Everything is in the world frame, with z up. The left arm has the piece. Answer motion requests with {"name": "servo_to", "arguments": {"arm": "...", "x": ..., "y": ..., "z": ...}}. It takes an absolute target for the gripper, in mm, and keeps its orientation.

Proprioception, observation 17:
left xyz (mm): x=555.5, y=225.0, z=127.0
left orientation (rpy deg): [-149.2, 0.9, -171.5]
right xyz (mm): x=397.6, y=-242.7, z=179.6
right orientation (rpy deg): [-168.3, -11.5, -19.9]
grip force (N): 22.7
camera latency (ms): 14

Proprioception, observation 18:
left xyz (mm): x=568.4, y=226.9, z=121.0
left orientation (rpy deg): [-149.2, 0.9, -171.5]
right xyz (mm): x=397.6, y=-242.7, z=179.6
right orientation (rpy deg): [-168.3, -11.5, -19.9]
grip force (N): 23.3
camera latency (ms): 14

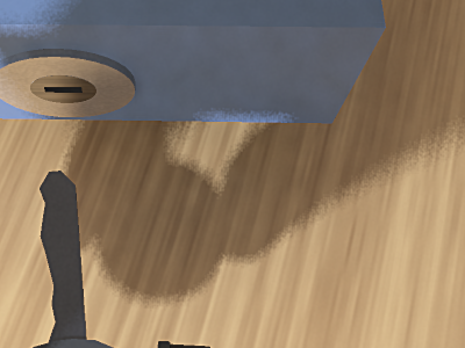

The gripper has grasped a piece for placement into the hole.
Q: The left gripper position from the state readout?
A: x=568.4, y=226.9, z=121.0
